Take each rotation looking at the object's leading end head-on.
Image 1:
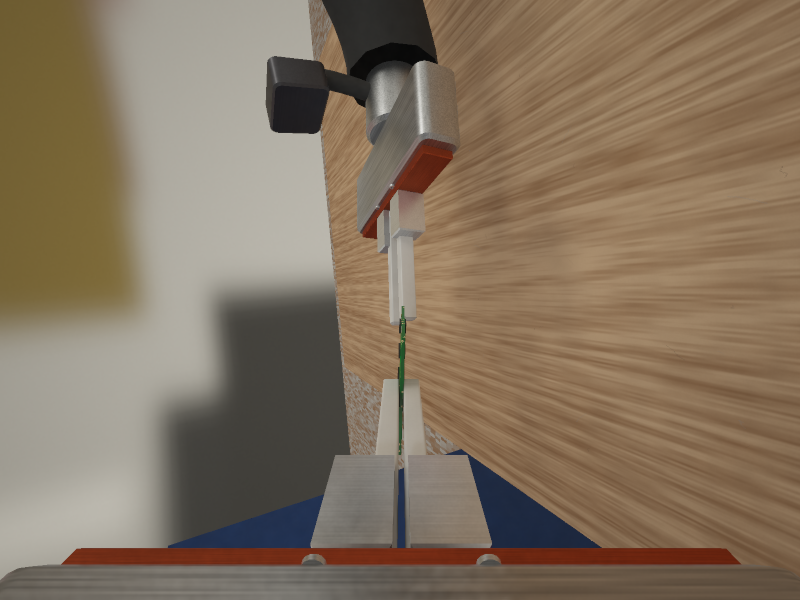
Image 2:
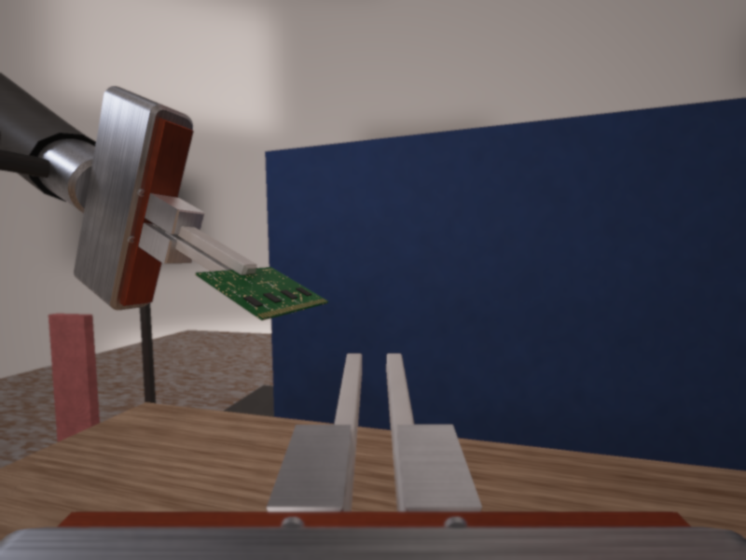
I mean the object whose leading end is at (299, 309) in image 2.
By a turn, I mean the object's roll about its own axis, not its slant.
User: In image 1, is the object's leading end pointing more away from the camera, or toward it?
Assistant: Away
